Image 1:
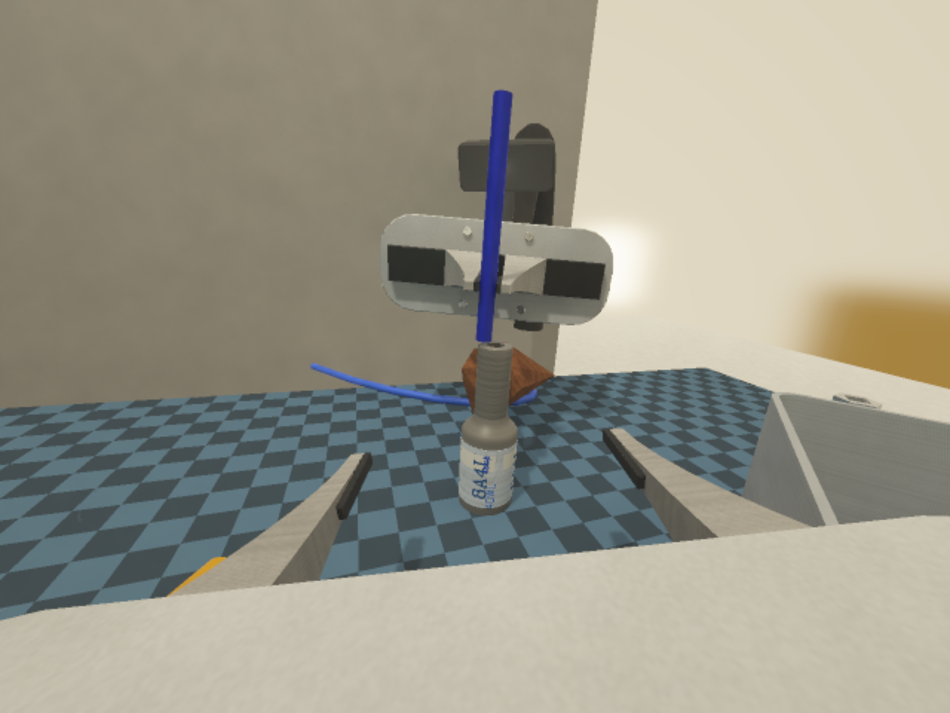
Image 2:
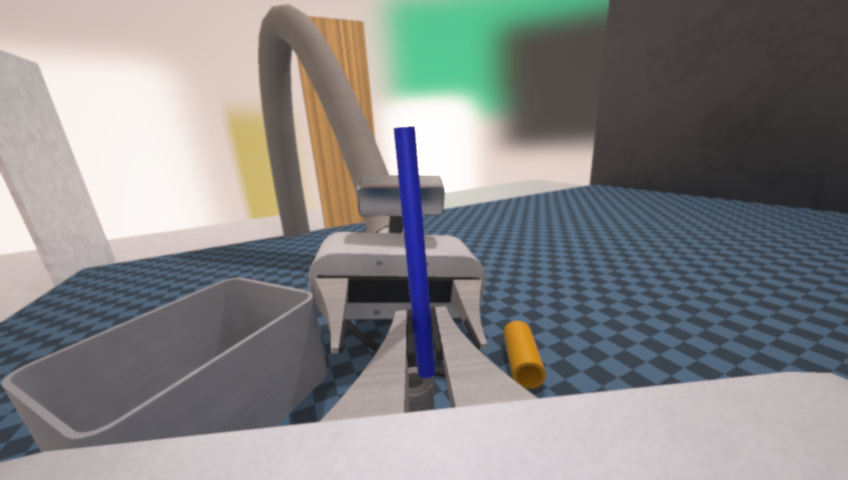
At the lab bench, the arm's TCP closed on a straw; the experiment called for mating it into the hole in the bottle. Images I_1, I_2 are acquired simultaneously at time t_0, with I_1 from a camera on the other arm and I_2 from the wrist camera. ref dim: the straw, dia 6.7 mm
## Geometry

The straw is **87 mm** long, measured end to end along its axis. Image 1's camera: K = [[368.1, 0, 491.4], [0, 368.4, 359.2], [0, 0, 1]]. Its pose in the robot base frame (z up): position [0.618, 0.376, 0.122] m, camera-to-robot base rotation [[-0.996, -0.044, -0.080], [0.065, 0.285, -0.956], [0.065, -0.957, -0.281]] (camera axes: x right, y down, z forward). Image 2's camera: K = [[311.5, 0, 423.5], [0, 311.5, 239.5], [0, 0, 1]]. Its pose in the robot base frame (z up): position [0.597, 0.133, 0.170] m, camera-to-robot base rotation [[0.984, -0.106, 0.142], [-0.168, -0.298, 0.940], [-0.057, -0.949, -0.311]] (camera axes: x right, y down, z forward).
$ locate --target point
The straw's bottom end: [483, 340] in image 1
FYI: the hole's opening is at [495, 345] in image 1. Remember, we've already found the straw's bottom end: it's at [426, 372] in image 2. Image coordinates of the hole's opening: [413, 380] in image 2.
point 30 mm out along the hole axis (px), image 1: [500, 271]
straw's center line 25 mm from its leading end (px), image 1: [488, 278]
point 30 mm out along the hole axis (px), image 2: [407, 309]
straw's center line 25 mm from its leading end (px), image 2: [421, 312]
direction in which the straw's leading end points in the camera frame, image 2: [0.08, 0.96, 0.28]
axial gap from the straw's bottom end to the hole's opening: 2 mm
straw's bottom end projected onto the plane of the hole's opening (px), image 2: [426, 376]
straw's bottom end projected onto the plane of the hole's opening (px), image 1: [483, 344]

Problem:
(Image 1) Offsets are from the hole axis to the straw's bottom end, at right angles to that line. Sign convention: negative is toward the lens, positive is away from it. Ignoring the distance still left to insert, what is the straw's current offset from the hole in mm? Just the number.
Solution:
-1

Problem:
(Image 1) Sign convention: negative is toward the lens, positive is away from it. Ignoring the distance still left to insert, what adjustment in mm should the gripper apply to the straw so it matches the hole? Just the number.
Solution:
1

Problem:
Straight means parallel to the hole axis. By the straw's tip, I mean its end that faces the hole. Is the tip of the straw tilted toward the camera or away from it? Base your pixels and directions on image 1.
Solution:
away

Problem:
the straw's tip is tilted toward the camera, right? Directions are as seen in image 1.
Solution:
no

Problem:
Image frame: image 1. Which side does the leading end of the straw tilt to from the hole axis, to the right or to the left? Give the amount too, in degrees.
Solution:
1 deg left

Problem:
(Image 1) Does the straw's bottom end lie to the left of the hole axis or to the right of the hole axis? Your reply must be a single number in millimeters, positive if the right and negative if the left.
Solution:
-5

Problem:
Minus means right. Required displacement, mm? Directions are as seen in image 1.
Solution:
-5 mm
